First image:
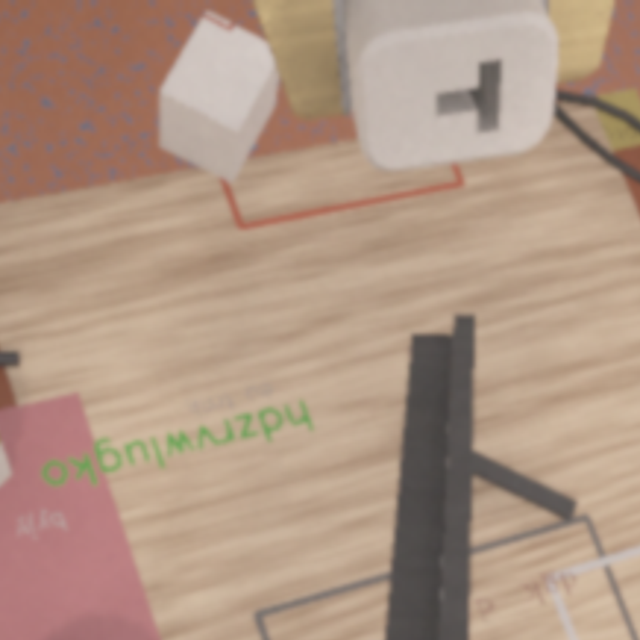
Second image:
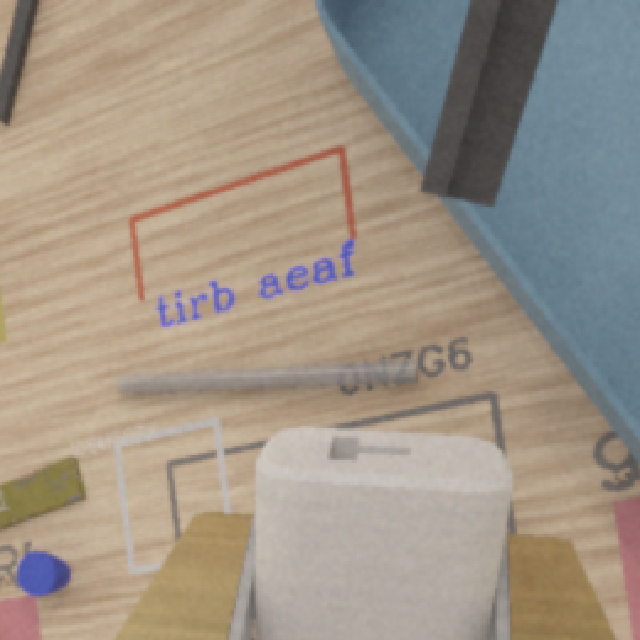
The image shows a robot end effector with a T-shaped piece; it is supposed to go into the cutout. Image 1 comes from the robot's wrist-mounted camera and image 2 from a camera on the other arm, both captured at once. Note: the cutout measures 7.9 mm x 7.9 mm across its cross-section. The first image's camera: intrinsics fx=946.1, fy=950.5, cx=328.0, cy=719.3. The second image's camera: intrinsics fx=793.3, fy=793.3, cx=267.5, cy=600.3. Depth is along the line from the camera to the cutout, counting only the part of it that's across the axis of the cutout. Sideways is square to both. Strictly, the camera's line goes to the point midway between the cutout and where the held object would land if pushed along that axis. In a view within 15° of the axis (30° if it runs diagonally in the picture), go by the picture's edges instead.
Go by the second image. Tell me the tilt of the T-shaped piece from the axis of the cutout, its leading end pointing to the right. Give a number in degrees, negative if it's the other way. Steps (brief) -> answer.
Leading end at (456, 198)
10 mm back along its center line: (489, 87)
If it were straight, that would be at (469, 85)
The difference has a component of 19.6 px to the right
At about 10.41 px/mm, that's 19.6 / 10.41 = 1.9 mm
Its tail end leans asin(1.9 / 10) = 11° that way, so its leading end points to the left
Final answer: -11
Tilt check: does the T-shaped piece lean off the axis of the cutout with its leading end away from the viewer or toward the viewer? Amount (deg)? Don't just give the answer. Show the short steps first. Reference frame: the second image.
If it were straight, the T-shaped piece would be seen about 89° from end-on
It's seen about 88° from end-on
Its tail end leans 89 - 88 = 1° toward the viewer, so its leading end points away from the viewer
Final answer: away, 1°
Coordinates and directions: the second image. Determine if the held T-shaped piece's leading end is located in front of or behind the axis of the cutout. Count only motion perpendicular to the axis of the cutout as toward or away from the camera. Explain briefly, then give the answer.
The second image: leading end at (456, 198), cutout at (370, 449)
The first image: leading end at (442, 342), cutout at (468, 100)
Let g be the gap along the axis, d the offset away from the second image's camera, and s the offset to the right in the second image
s ≈ 6.2 mm
In the second image it looks 26.2 mm out along the axis: 0.96 g + 0.29 d - 0.01 s = 26.2
In the first image it looks 21.5 mm out along the axis: 0.42 g + 0.82 d - 0.38 s = 21.5
Solving: g = 22.0 mm, d = 17.8 mm
Final answer: behind
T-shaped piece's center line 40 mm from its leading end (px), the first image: (429, 572)
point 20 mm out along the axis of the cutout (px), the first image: (499, 180)
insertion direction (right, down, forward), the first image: [-0.09, -0.82, 0.57]
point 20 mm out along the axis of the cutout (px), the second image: (387, 227)
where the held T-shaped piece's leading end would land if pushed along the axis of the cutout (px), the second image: (433, 408)
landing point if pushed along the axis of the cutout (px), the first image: (416, 248)
